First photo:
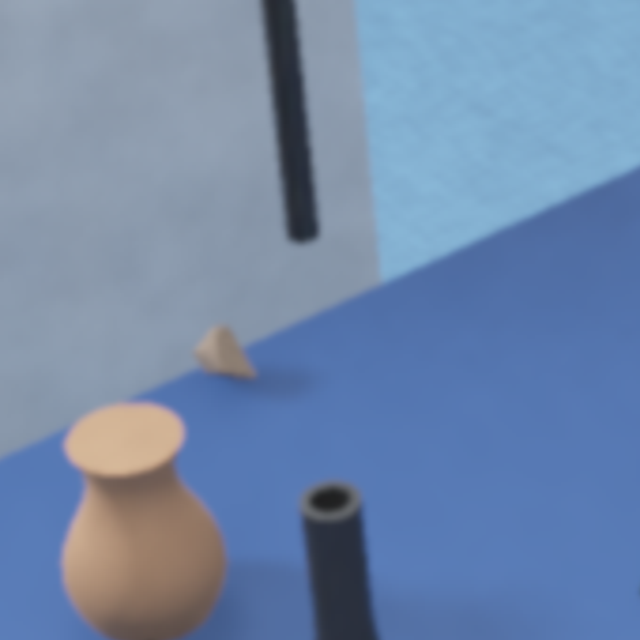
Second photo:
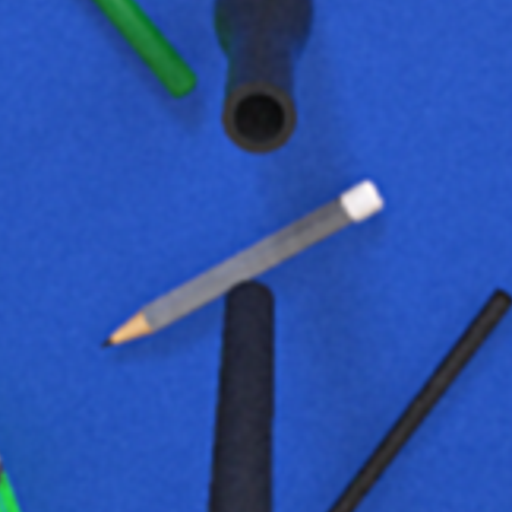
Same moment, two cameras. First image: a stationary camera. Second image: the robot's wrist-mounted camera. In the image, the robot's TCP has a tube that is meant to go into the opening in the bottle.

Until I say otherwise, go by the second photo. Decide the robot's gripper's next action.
Move the tube 0.9 mm to the near side. Then push it straight in.
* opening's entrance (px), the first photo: (330, 499)
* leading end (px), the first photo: (303, 234)
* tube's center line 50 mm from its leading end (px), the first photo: (278, 6)
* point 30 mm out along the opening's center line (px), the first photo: (316, 382)
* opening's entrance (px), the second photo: (259, 118)
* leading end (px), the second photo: (249, 302)
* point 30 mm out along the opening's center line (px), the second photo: (256, 186)
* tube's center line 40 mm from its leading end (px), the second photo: (241, 488)
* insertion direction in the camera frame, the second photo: [0.01, -0.52, 0.85]
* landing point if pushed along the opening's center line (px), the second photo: (258, 123)
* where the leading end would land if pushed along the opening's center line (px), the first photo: (333, 501)
